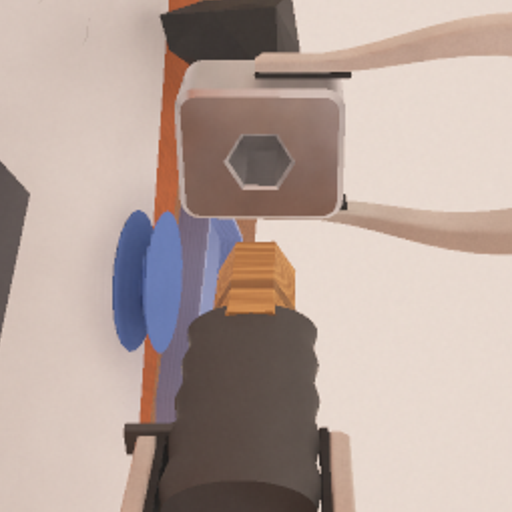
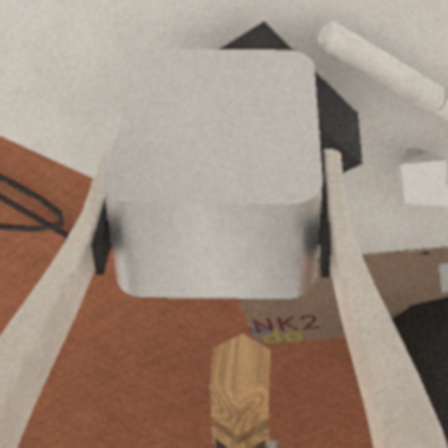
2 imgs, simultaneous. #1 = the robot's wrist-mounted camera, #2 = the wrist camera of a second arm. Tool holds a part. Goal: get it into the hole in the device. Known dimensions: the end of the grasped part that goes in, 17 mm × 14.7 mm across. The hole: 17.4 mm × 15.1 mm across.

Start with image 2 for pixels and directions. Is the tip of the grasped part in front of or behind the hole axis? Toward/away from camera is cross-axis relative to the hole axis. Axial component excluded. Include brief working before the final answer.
Image 2: tip at x=240, y=363, hole at x=228, y=209
Image 1: tip at x=257, y=269, hole at x=259, y=162
Let g be the gap along the axis, d the offset away from image 2's camera, and s the offset to the right in image 2
s ≈ 2.1 mm
In image 2 it looks 36.8 mm out along the axis: 0.68 g - 0.73 d + 0.01 s = 36.8
In image 1 it looks 1.6 mm across the axis (right is positive): -1.0 d + 0.02 s = 1.6
Solving: g = 52.4 mm, d = -1.6 mm
So: in front
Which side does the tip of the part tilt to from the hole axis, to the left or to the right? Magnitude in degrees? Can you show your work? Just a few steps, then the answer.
Tip at x=240, y=363
30 mm back along its center line: x=241, y=431
If it were straight, that would be at x=241, y=431
The difference has a component of 0.0 px to the right
At about 3.69 px/mm, that's 0.0 / 3.69 = 0.0 mm
Its tail end leans asin(0.0 / 30) = 0° that way
So: 0°
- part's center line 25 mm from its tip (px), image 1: x=252, y=335
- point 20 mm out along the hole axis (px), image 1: x=256, y=195
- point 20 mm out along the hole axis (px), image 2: x=229, y=271
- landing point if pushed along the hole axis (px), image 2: x=237, y=214
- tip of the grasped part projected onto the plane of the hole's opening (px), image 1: x=264, y=169
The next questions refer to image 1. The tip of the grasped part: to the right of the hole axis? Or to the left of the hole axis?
right
